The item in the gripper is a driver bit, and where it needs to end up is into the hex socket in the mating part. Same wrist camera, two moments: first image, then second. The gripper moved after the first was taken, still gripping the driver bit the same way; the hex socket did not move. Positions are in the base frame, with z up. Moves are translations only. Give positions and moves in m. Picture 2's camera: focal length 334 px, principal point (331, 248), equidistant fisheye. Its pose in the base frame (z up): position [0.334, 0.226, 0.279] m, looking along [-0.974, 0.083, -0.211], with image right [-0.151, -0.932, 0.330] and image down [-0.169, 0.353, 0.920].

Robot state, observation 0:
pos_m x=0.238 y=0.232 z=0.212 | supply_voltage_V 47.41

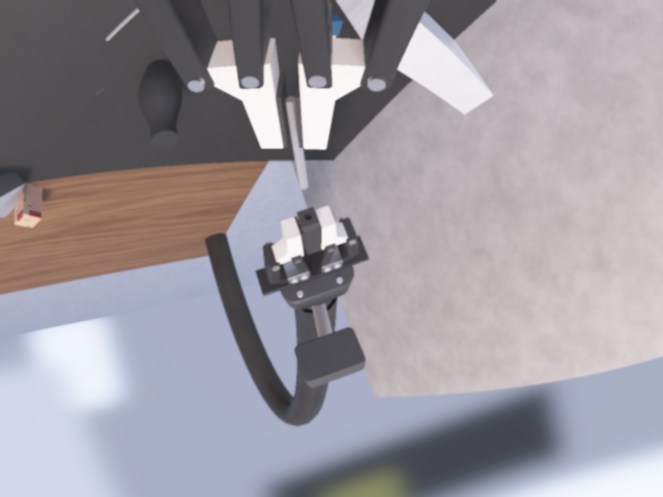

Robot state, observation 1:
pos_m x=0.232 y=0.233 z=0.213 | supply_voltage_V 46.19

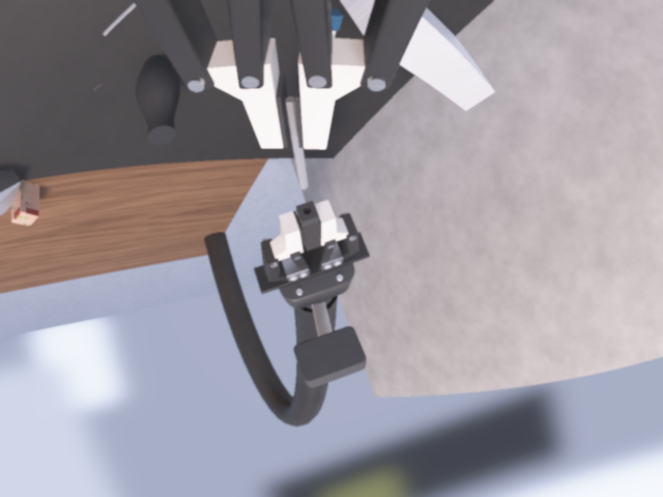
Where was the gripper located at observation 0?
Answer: x=0.238 y=0.232 z=0.212
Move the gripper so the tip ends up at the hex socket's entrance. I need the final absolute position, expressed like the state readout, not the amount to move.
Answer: x=0.210 y=0.238 z=0.217
